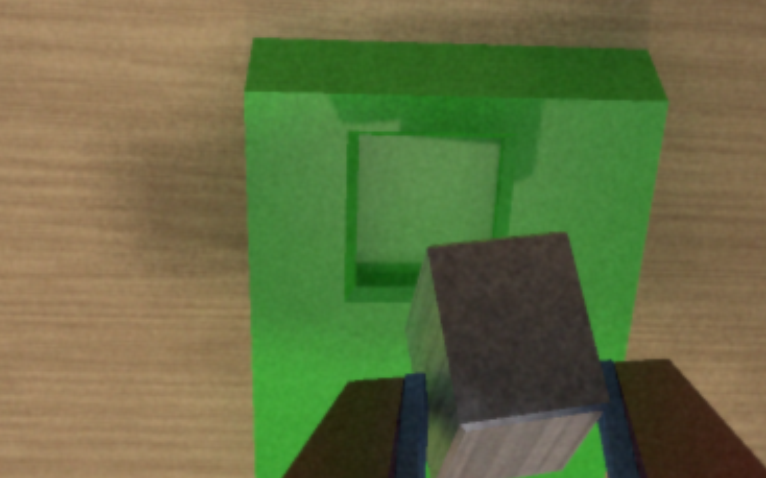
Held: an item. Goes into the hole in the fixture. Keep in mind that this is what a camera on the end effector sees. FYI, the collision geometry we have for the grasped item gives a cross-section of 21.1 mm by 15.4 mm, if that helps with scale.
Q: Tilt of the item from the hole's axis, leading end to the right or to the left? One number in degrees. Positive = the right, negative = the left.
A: -5
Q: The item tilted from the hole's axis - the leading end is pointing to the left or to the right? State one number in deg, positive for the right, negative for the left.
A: -5
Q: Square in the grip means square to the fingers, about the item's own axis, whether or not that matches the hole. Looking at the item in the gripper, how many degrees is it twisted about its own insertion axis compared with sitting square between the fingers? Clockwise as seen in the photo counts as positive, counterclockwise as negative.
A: 12°
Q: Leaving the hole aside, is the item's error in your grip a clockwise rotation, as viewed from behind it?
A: Yes
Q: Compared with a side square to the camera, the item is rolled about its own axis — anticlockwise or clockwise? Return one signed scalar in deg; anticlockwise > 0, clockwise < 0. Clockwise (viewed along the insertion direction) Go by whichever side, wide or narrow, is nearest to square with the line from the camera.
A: -14
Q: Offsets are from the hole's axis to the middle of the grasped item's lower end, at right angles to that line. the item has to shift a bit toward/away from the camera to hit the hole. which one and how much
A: away, 6.2 mm
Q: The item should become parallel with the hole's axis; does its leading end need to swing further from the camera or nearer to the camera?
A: Further
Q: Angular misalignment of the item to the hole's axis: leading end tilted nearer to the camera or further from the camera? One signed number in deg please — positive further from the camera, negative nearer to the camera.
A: -28
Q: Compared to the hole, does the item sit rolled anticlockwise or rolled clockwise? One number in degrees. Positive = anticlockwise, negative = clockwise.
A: -1
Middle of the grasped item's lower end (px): (481, 278)
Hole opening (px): (428, 221)
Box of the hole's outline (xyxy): [355, 141, 505, 293]
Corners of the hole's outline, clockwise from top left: (359, 141), (505, 144), (491, 293), (355, 293)
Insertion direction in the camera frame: [-0.12, -0.51, 0.85]
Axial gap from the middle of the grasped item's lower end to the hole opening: 0.0204 m
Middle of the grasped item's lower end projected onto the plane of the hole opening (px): (469, 177)
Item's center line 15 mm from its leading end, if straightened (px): (492, 369)
